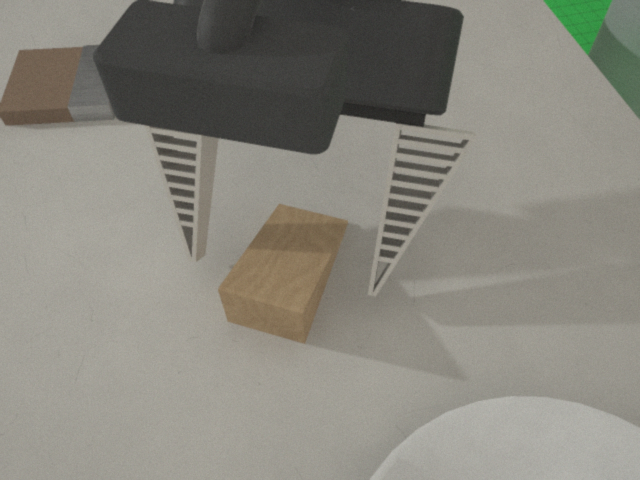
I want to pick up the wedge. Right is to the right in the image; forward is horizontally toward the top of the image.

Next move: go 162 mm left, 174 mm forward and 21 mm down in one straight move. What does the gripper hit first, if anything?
The wedge
